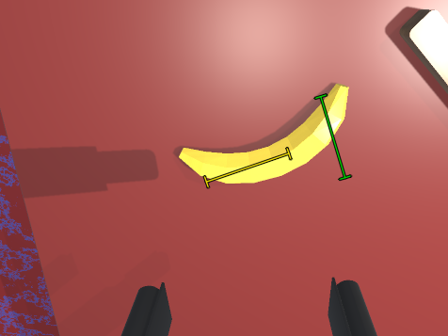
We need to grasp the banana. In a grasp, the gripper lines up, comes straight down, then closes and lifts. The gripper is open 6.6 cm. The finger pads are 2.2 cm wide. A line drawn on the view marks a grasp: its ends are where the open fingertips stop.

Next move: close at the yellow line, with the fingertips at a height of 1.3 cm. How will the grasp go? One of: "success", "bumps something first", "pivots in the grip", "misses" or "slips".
bumps something first
